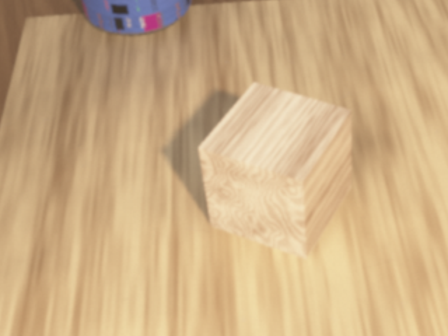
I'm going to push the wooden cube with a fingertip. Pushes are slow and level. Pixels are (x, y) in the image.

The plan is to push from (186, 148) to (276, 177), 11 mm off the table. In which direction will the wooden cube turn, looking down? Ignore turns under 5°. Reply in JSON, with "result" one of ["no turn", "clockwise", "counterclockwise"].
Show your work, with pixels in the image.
In the image, it goes mostly right.
The center of mass is at (280, 169). Projected to the push's height, it's at (281, 190).
The push's line passes above the center of mass.
Pushing right, above the center of mass, turns it clockwise.
Answer: {"result": "clockwise"}
